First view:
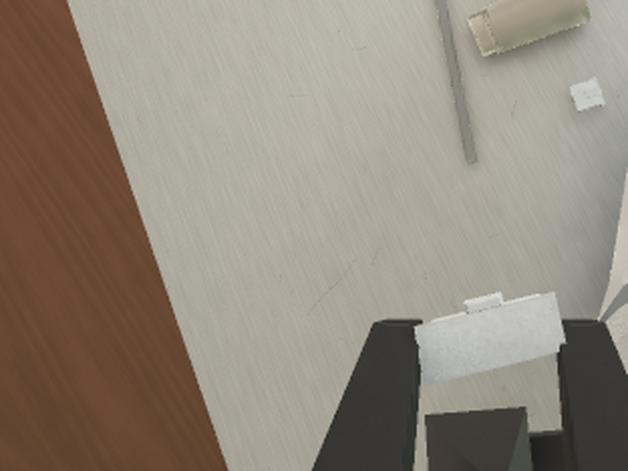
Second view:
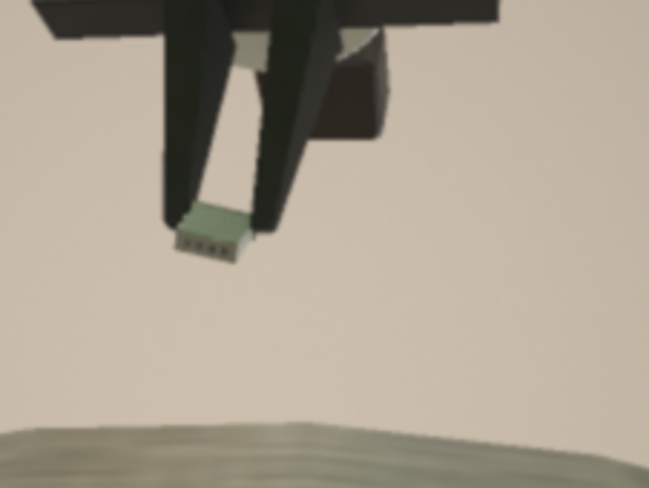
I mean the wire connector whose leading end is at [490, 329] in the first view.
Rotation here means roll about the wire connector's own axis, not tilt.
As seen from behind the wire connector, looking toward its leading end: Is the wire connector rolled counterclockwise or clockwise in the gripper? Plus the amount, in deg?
counterclockwise, 13°
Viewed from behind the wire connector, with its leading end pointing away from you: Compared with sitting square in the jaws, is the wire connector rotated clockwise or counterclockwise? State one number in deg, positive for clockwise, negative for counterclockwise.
-13
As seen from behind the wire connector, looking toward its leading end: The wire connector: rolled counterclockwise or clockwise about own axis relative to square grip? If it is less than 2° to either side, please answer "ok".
counterclockwise
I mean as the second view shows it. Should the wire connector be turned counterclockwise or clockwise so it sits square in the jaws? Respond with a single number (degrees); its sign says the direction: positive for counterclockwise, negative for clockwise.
13
